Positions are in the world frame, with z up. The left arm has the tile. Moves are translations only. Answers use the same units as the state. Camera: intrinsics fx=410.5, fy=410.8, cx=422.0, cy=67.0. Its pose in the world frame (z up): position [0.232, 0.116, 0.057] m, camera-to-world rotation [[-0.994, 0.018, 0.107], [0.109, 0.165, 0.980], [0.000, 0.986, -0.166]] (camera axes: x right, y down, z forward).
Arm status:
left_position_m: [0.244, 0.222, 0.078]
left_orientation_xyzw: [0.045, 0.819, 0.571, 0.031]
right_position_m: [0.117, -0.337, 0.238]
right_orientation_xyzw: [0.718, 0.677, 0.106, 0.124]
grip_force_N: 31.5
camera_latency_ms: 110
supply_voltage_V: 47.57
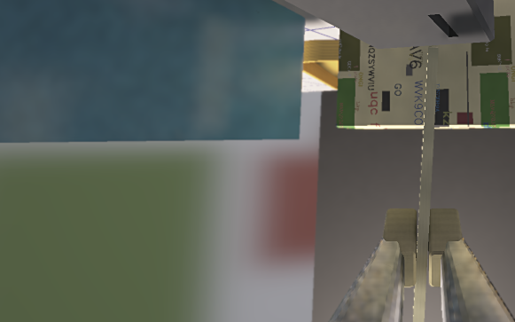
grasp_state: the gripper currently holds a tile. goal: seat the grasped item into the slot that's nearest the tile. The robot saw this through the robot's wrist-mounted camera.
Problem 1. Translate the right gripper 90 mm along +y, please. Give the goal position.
[0.117, -0.247, 0.238]
